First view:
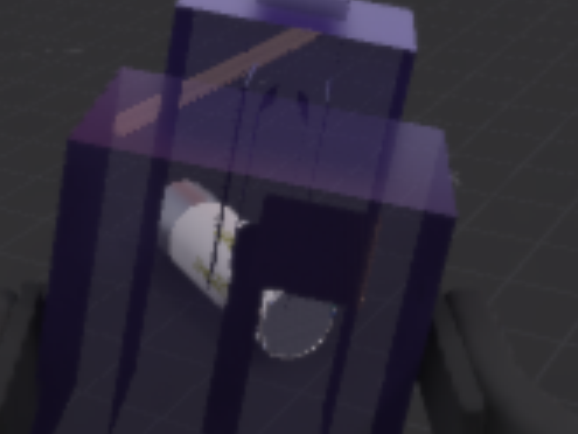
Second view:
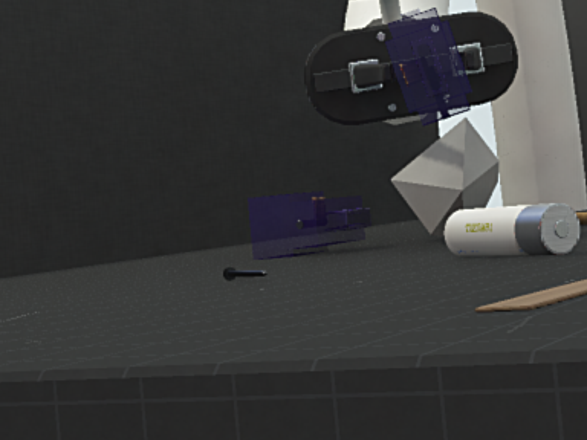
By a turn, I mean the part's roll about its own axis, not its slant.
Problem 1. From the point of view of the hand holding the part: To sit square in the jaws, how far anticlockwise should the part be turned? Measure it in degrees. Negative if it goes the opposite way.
+10

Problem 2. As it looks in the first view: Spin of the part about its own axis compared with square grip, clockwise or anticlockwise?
Clockwise

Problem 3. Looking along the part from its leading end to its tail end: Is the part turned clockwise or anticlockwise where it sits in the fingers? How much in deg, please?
10° anticlockwise

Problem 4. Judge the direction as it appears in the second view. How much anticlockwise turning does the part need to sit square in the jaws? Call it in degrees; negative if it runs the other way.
-10
